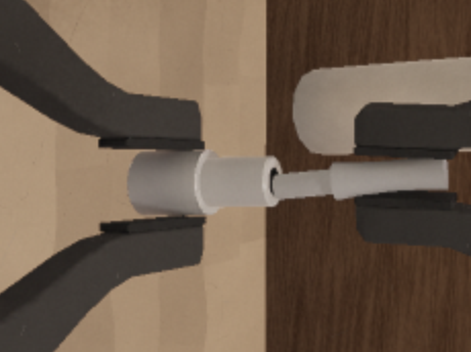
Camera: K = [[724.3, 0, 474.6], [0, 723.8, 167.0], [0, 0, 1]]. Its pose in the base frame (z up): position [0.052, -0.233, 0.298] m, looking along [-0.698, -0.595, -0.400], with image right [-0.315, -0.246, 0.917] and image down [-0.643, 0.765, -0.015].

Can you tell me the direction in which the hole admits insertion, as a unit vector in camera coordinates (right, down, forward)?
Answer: [-1.00, 0.02, 0.09]
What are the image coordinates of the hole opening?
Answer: (274, 181)
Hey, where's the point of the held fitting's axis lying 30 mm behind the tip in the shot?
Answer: (430, 171)
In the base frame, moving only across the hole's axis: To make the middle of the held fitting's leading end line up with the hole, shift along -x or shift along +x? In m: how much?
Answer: +x, 0.001 m
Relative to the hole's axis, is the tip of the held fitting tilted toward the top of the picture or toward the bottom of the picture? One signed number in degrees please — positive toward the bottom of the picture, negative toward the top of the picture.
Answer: 5
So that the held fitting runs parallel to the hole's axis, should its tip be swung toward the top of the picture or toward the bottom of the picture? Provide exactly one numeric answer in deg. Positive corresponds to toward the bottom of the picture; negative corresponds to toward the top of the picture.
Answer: -5
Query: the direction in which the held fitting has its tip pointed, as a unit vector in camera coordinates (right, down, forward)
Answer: [-0.99, 0.10, 0.07]
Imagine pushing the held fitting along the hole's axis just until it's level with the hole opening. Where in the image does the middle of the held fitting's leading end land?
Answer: (275, 187)
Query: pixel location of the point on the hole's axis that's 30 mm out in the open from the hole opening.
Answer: (428, 178)
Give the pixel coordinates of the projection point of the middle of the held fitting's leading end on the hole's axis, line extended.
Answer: (275, 181)
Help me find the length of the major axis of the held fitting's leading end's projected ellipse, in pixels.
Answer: 25 px
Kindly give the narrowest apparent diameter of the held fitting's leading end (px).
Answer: 9 px
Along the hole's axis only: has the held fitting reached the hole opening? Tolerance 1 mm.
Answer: Yes
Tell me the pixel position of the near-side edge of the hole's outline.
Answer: (268, 181)
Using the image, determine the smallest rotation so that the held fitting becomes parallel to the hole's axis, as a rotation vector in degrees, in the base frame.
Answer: [-4, -2, -1]
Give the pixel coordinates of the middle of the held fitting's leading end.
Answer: (276, 187)
